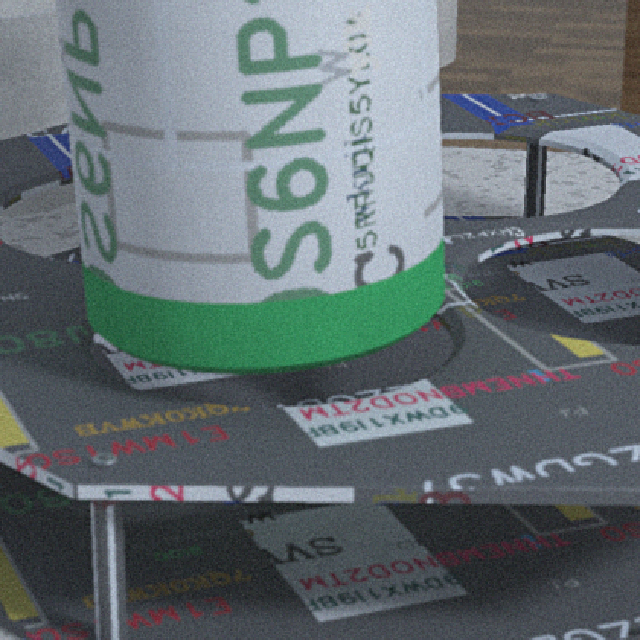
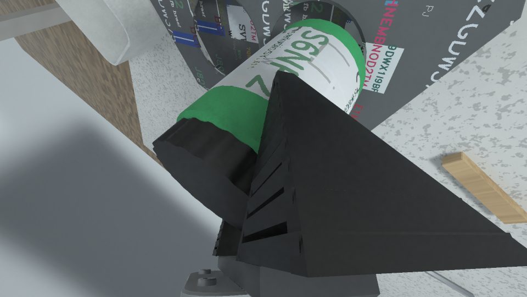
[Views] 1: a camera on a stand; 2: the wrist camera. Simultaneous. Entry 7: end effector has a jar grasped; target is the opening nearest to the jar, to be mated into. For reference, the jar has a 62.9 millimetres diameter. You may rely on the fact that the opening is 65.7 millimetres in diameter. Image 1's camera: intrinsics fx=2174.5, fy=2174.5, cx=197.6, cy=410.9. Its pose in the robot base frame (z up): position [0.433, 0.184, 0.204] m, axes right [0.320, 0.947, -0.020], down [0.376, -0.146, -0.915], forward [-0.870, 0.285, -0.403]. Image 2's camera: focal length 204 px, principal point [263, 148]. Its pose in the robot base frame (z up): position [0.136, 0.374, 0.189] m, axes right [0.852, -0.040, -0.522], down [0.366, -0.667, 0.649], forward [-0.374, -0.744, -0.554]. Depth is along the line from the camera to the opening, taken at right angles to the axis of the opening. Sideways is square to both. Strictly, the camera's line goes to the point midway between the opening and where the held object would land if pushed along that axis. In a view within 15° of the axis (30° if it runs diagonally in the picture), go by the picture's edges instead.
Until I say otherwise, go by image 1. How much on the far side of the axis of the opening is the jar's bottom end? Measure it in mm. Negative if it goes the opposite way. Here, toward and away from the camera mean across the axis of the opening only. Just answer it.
-7.4
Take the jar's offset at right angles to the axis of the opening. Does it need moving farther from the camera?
Yes.
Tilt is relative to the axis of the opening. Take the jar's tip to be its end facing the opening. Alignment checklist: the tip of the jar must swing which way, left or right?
left
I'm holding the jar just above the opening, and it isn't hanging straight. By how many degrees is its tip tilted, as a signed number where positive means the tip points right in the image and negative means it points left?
3°
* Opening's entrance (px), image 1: [271, 330]
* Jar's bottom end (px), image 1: [266, 308]
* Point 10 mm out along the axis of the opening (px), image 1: [270, 278]
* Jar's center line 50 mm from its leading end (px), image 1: [247, 29]
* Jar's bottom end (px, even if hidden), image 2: [314, 72]
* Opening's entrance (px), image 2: [309, 60]
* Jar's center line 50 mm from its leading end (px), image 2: [276, 118]
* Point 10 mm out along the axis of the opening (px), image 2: [303, 66]
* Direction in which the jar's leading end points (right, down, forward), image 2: [0.53, -0.68, 0.51]
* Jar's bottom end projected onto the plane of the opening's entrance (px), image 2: [318, 67]
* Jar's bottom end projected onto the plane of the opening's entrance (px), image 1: [266, 345]
